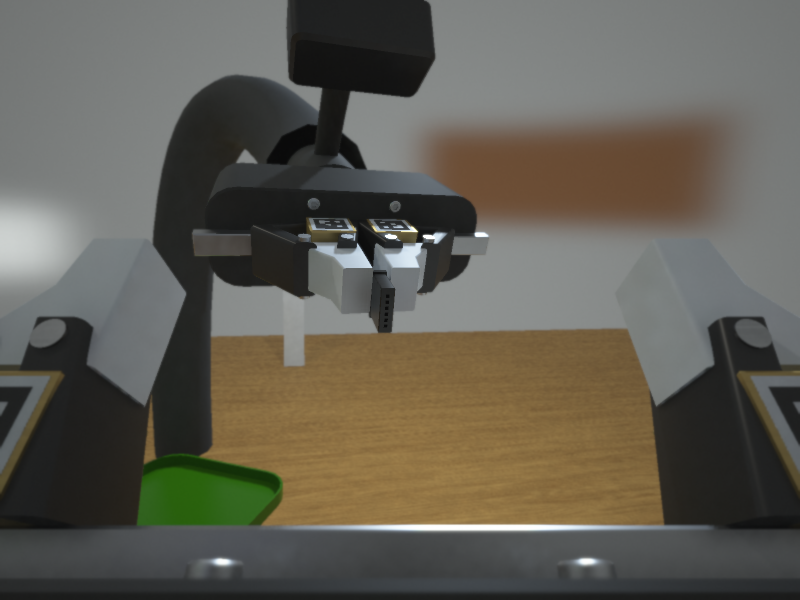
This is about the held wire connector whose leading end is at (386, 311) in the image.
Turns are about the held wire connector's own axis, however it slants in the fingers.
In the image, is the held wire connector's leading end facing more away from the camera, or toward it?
Toward
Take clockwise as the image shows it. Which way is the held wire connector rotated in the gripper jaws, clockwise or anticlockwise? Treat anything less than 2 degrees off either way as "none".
none
